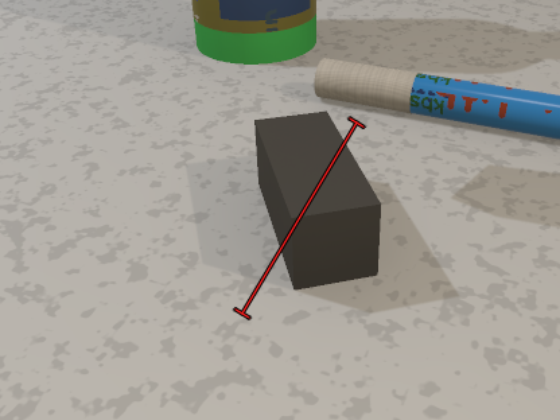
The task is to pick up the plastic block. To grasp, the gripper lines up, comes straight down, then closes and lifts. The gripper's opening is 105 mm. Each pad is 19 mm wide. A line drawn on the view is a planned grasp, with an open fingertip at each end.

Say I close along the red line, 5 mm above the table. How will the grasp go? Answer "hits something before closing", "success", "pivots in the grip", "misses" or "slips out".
success
